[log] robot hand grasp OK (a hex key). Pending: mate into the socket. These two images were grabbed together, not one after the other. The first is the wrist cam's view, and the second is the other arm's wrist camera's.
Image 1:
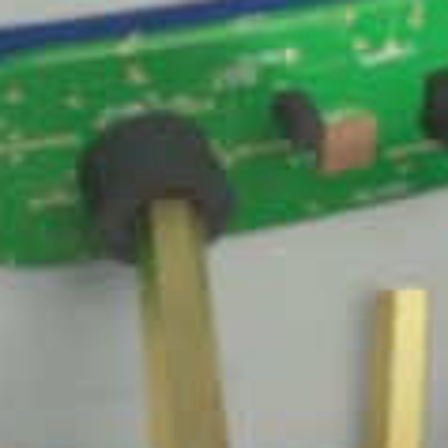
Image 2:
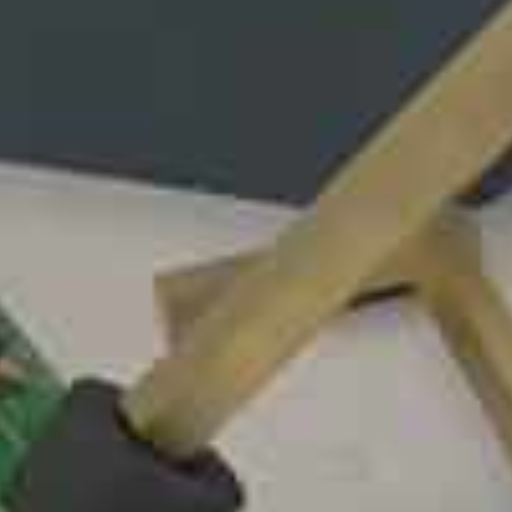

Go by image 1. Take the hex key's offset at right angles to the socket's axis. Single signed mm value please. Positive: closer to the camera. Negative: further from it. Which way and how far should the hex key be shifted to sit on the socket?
-1.2
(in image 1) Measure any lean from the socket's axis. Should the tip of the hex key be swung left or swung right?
It should be swung left.
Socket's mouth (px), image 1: (166, 219)
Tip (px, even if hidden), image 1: (167, 216)
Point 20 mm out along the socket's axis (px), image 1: (221, 349)
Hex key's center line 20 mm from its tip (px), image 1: (180, 352)
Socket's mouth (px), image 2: (159, 441)
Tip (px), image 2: (154, 430)
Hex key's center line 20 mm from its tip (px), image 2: (343, 240)
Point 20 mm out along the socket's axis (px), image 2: (320, 219)
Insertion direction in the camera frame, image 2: [-0.58, 0.76, 0.28]
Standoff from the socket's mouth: 0.8 mm
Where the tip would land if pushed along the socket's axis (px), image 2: (148, 438)
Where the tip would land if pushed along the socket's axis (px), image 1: (165, 211)
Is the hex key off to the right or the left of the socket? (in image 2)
It's off to the left.
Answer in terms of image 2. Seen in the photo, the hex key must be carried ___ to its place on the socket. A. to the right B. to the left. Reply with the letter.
A
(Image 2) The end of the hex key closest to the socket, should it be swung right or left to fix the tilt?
It should be swung right.
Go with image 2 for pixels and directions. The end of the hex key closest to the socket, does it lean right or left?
It leans left.
